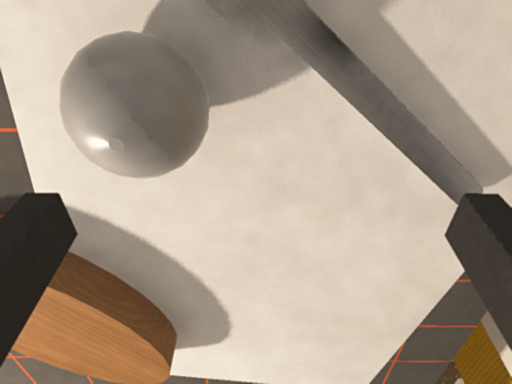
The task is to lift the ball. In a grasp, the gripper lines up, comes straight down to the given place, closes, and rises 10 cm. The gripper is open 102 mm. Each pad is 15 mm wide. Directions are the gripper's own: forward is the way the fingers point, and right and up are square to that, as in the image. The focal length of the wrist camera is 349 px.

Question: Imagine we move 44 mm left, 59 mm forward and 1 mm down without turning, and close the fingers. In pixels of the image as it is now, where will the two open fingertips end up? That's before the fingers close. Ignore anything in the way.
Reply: [23, 118] and [277, 118]

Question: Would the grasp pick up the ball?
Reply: Yes.

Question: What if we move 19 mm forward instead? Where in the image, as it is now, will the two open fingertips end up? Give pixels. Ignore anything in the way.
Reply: [96, 173] and [426, 173]

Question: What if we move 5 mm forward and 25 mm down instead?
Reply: [102, 263] and [419, 264]

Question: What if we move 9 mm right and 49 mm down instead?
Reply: [142, 318] and [431, 320]

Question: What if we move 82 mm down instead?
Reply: [136, 363] and [384, 365]

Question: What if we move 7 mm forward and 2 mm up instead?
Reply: [79, 194] and [445, 194]

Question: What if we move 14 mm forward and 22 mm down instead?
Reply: [109, 235] and [412, 236]
